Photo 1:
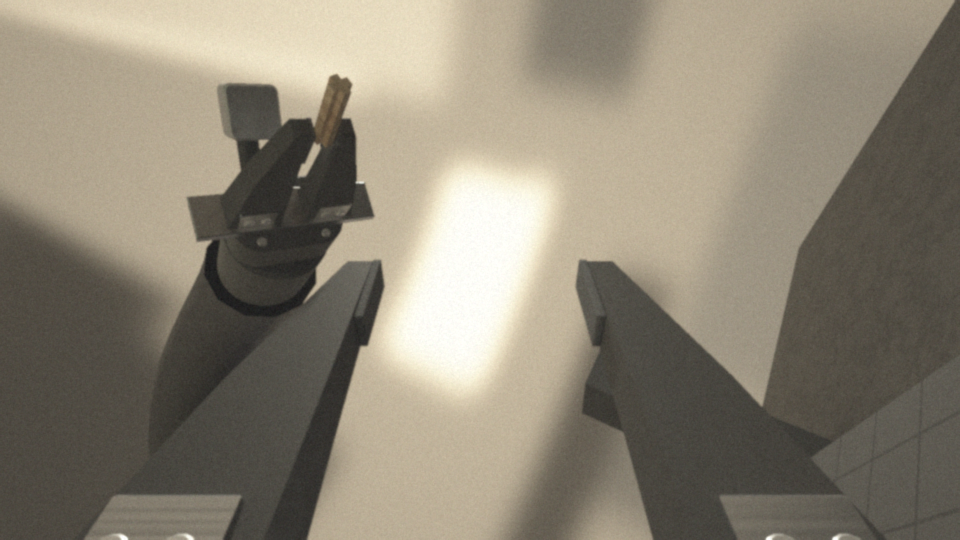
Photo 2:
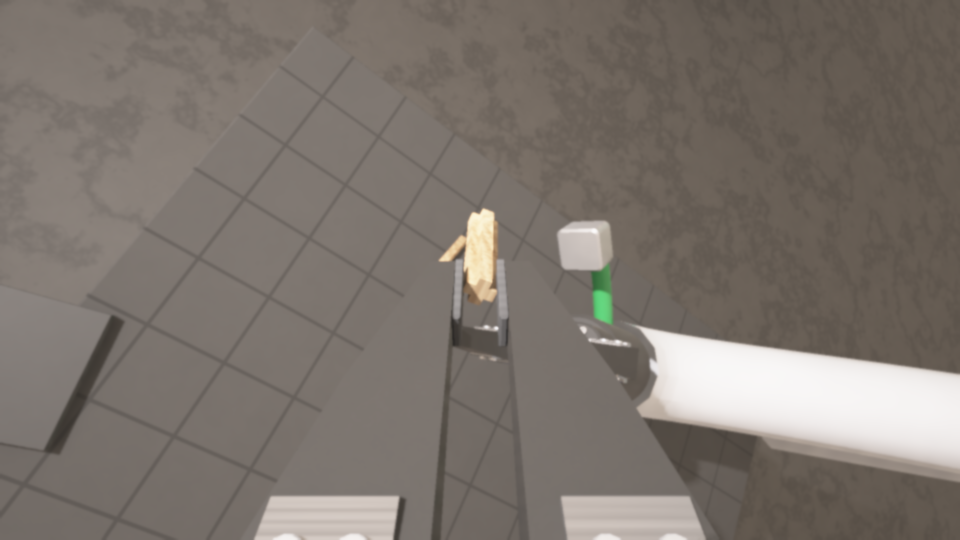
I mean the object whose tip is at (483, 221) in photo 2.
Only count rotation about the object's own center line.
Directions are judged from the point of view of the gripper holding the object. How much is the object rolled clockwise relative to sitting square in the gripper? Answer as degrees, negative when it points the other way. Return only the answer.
22
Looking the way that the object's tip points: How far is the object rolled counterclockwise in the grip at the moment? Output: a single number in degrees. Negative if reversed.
-22
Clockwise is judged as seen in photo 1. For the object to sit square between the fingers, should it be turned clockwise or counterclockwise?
clockwise
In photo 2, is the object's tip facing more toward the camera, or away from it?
away
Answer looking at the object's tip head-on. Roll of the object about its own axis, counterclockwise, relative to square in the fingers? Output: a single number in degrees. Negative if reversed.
22
